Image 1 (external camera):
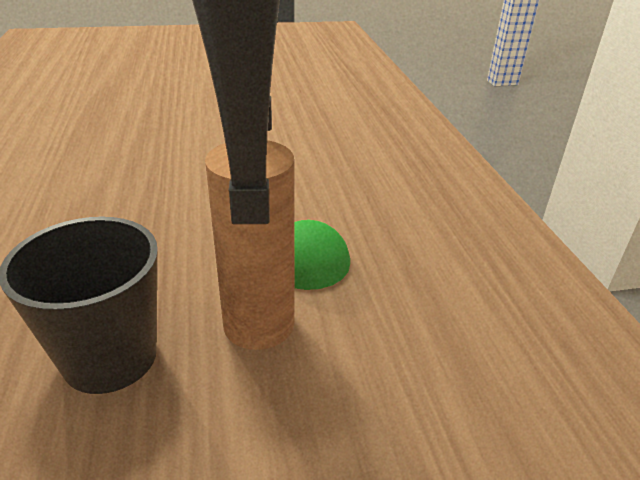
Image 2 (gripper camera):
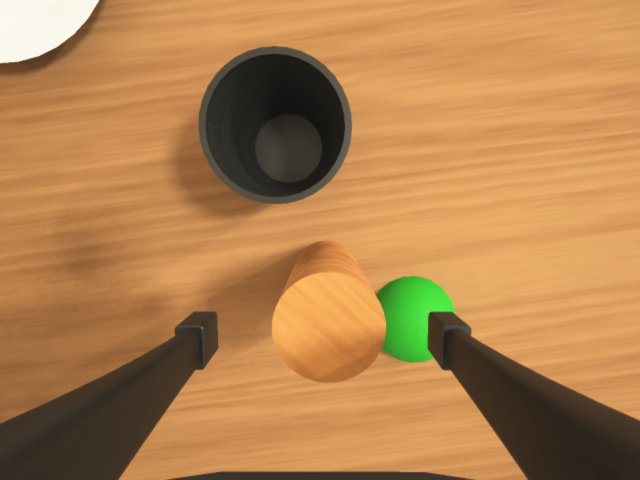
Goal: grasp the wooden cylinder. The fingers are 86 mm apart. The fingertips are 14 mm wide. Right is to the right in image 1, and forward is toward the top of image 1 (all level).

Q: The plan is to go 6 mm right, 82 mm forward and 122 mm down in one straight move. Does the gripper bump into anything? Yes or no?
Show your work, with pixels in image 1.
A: Path of the gripper's tip: [254, 166] to [280, 255]
Height above the table: 115 mm to -6 mm
After 42 mm, a finger hits the wooden cylinder at [249, 242].
Answer: Yes
